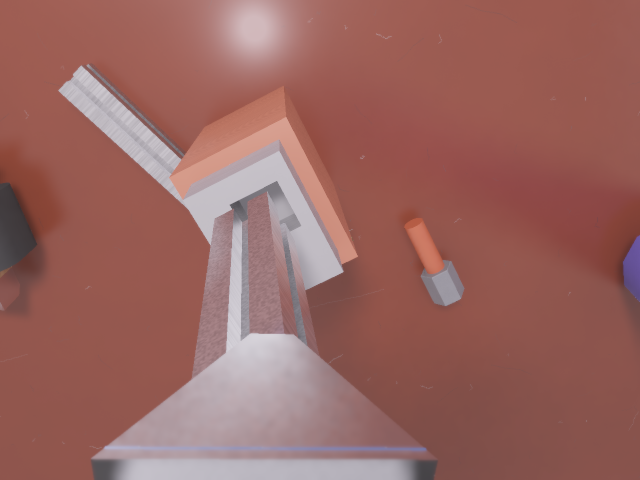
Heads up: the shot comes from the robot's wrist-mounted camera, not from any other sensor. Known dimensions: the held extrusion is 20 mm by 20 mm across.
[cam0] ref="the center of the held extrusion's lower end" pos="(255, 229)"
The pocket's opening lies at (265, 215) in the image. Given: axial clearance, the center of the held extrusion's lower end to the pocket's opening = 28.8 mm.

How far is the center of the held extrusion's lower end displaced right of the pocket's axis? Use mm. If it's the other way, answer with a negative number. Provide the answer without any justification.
-3.5

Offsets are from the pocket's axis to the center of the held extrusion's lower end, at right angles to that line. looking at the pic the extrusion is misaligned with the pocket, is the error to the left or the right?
to the left

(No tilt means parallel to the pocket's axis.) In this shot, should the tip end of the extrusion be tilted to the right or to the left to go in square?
It should be tilted to the right.

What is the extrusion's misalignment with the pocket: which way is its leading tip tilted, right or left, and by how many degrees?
Left, 3.2 degrees

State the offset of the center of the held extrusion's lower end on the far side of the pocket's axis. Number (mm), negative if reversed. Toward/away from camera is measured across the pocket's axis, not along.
-4.2

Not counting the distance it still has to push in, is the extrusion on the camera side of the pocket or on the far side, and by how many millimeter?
On the camera side, 4.2 mm.

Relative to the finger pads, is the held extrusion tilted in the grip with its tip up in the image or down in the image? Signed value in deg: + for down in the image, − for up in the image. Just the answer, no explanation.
5.1

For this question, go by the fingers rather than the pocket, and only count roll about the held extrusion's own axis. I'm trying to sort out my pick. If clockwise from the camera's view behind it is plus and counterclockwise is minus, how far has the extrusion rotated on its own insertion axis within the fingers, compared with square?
-29.4°

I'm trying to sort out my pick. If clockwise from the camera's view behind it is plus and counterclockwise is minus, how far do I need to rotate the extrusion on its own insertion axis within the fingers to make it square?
29.4°

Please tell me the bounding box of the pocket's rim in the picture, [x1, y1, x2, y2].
[229, 180, 301, 248]

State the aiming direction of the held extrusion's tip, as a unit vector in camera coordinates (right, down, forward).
[-0.12, -0.37, 0.92]

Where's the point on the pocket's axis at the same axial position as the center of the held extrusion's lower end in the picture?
(264, 241)

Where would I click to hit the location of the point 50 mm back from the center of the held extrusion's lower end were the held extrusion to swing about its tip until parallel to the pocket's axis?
(247, 294)

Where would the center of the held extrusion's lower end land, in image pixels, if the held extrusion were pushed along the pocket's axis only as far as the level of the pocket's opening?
(258, 204)
